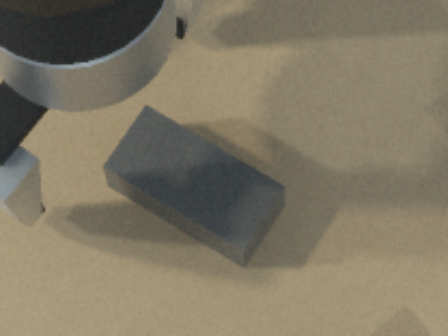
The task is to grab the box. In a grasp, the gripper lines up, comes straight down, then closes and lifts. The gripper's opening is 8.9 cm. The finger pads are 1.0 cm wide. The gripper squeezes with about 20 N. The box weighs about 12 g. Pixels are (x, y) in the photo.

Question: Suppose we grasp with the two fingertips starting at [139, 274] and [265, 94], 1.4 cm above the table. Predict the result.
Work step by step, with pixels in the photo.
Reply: Way in: clear.
The fingers overlap it by 1.0 cm from their tips.
Width at the pads: 3.0 cm
Once gripped, the pads press on it head-on.
Weight: about 12 g
Center of mass: [195, 186], 0.3 cm horizontally from the middle of where it's gripped
The pads can hold that.
Answer: It's held firmly, and lifts cleanly.
